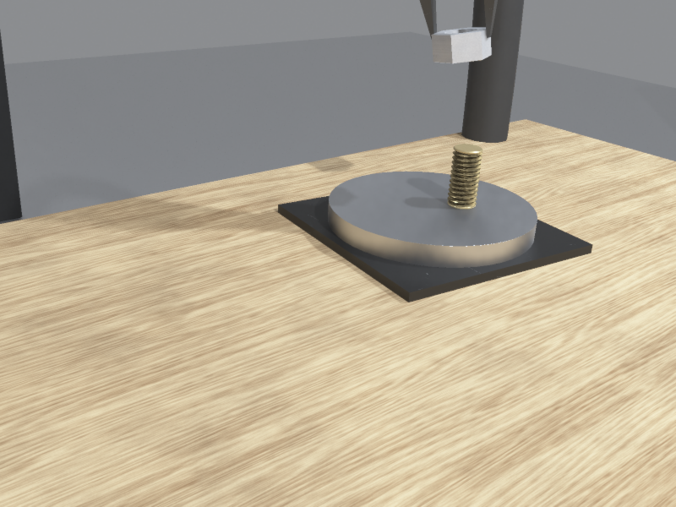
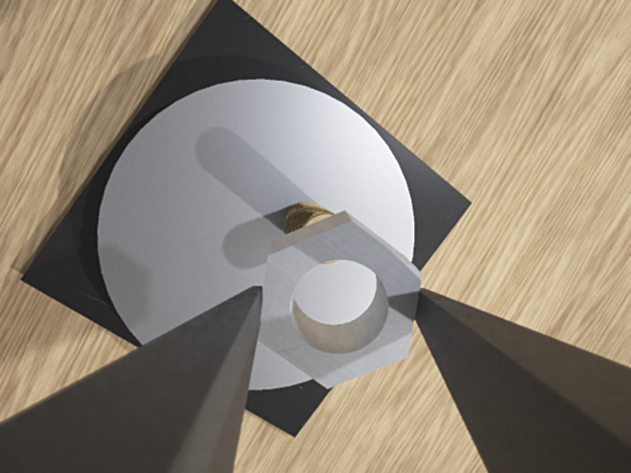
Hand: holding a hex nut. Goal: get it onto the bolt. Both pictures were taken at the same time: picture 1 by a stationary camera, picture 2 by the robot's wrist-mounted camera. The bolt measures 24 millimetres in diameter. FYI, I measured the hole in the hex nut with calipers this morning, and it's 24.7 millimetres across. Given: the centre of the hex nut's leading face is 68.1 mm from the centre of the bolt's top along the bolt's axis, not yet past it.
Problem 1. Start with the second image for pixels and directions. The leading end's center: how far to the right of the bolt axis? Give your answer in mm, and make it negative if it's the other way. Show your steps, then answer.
Leading end at (334, 284), bolt at (325, 239)
Gap along the axis ≈ 68.1 mm
Pushed straight on, it lands at (297, 241)
Its miss has a component of 28.8 px to the left
Scale that way ≈ 2.26 px/mm
Offset = 28.8 / 2.26 = 12.7 mm
=> -12.7

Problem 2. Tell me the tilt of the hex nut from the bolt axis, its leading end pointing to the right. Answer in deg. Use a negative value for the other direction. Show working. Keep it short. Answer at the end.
Leading end at (334, 284)
20 mm back along its center line: (339, 307)
If it were straight, that would be at (352, 306)
The difference has a component of 13.3 px to the left
At about 3.86 px/mm, that's 13.3 / 3.86 = 3.4 mm
Its tail end leans asin(3.4 / 20) = 10° that way, so its leading end points to the right
=> 10

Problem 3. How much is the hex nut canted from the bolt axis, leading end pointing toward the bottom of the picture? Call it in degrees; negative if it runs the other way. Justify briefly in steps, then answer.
Leading end at (334, 284)
20 mm back along its center line: (339, 307)
If it were straight, that would be at (352, 306)
The difference has a component of 0.2 px toward the bottom of the picture
At about 3.8 px/mm, that's 0.2 / 3.8 = 0.1 mm
Its tail end leans asin(0.1 / 20) = 0° that way
=> 0

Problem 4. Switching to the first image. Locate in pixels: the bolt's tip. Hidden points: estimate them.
(468, 147)

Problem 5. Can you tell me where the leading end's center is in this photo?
(462, 58)

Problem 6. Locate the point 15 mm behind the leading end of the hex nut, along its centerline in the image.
(461, 38)

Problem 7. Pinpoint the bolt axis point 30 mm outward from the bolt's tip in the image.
(473, 110)

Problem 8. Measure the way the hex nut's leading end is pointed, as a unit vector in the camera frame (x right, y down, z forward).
[0.11, 0.93, 0.35]

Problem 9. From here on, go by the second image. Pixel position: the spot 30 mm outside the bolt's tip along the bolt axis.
(343, 253)

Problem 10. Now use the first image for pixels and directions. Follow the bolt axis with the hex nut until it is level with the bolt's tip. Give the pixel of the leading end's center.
(452, 145)

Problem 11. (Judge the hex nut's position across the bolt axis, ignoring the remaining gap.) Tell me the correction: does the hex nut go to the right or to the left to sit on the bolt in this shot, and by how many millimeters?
To the right, 12.6 millimeters

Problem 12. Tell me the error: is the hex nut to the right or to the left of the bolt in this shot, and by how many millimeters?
To the left, 12.6 millimeters

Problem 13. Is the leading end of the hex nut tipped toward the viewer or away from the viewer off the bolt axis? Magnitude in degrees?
toward, 2 deg

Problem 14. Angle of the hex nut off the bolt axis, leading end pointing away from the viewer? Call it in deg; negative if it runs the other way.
-2
